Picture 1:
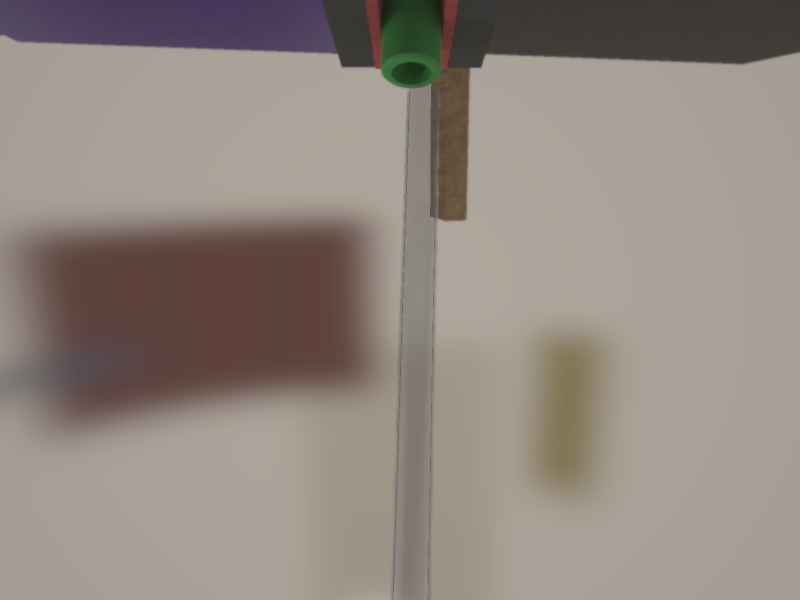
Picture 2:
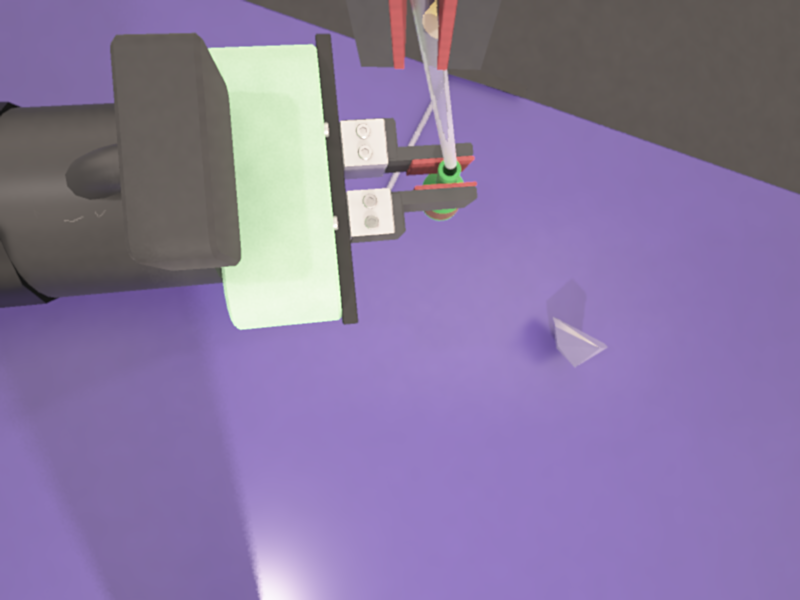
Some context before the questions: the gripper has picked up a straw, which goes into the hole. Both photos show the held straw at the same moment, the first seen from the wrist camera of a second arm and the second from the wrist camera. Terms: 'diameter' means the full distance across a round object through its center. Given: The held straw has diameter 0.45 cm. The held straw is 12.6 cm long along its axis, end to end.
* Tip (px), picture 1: (423, 93)
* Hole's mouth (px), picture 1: (411, 73)
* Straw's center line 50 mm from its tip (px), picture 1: (413, 472)
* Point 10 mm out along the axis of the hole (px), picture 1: (410, 142)
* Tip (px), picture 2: (450, 162)
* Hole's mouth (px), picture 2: (449, 169)
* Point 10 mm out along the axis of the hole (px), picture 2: (451, 162)
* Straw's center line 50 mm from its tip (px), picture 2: (444, 123)
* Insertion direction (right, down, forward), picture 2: [0.02, -0.01, 1.00]
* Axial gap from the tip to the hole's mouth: 2.8 mm
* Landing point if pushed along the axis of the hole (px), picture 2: (450, 164)
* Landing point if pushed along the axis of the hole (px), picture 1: (423, 74)
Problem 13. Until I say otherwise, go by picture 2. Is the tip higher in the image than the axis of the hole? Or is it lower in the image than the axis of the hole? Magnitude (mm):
Higher, 1.7 mm
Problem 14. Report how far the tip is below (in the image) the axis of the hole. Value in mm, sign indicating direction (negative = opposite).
-1.7
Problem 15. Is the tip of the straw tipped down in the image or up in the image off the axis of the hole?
Up
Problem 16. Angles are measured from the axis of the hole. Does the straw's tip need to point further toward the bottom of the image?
Yes
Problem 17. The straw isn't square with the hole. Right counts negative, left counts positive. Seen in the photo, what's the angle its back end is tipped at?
6.0°
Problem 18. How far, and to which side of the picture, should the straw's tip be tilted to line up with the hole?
6.0° to the left
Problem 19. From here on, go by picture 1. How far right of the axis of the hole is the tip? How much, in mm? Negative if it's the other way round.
1.7
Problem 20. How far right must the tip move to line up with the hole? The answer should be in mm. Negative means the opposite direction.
-1.7
